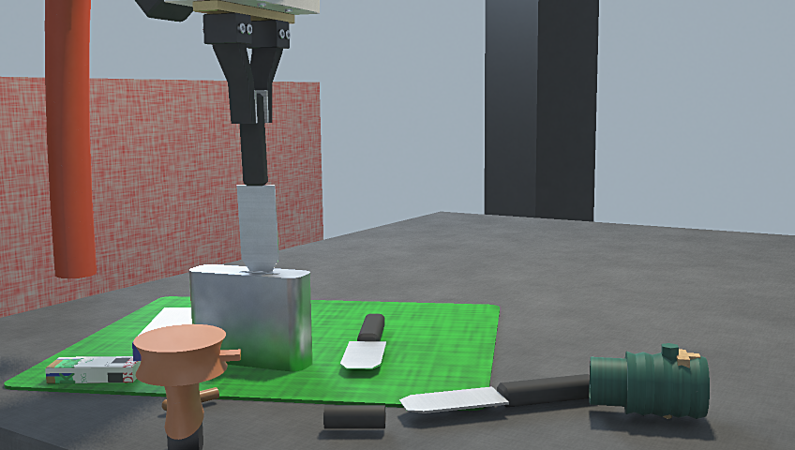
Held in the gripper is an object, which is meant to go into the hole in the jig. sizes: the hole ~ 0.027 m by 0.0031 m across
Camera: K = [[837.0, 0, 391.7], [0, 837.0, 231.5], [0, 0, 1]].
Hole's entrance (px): [259, 272]
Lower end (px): [261, 270]
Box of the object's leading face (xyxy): [249, 270, 272, 271]
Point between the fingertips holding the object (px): [252, 123]
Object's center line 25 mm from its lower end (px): [258, 233]
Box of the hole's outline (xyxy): [239, 271, 279, 274]
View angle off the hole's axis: 79°
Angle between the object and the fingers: 3°
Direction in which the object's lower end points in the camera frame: [0.03, 0.98, 0.20]
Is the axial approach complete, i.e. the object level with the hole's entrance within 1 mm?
Yes
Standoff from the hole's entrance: 0.2 mm
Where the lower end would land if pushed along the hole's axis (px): [261, 271]
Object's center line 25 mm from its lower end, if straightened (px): [259, 232]
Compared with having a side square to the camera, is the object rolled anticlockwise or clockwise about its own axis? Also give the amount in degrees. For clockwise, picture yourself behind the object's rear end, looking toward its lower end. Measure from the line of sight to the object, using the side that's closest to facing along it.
22° clockwise
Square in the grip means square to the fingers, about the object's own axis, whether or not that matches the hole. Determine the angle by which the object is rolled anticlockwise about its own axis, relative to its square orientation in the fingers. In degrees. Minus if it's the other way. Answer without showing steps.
9
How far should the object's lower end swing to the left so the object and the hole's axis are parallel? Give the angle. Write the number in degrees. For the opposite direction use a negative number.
1
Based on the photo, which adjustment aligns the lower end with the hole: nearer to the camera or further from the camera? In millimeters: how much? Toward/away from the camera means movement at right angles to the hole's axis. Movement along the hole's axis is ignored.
Unclear from this view: somewhere between 10.0 mm nearer and 3.0 mm further. I'd look again from closer, or from another side.
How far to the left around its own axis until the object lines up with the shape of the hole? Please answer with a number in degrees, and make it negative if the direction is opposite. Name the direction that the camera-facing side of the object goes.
9
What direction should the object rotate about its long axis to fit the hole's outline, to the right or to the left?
Left
